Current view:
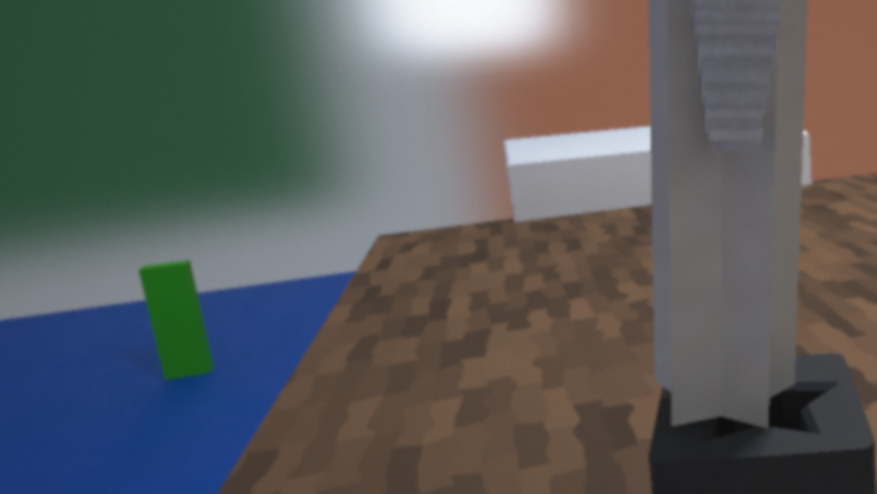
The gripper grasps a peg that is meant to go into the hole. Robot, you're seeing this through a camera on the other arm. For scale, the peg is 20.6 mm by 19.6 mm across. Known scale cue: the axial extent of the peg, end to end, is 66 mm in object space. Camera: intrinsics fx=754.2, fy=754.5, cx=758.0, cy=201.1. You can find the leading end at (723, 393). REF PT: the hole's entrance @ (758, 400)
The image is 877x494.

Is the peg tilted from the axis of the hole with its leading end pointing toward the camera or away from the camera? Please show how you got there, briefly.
If it were straight, the peg would be seen about 64° from end-on
It's seen about 61° from end-on
Its back end leans 64 - 61 = 3° toward the camera, so its leading end points away from the camera
So: away
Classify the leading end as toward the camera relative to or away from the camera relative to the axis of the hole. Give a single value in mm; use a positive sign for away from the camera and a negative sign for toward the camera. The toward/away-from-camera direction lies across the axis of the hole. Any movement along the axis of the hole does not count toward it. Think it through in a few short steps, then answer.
Leading end at (723, 393), hole at (758, 400)
Gap along the axis ≈ 1.1 mm
Pushed straight in, it lands at (724, 401)
Its miss has a component of 2.5 px away from the camera
Scale that way ≈ 3.2 px/mm
Offset = 2.5 / 3.2 = 0.8 mm
So: 0.8
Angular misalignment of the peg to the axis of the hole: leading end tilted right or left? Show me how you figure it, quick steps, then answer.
Leading end at (723, 393)
30 mm back along its center line: (725, 190)
If it were straight, that would be at (708, 187)
The difference has a component of 16.9 px right
At about 7.48 px/mm, that's 16.9 / 7.48 = 2.3 mm
Its back end leans asin(2.3 / 30) = 4° that way, so its leading end points left
So: left
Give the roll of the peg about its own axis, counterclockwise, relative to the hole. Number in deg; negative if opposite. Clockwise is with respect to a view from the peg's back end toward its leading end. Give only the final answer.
-3
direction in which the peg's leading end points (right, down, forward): [-0.02, 0.97, 0.26]
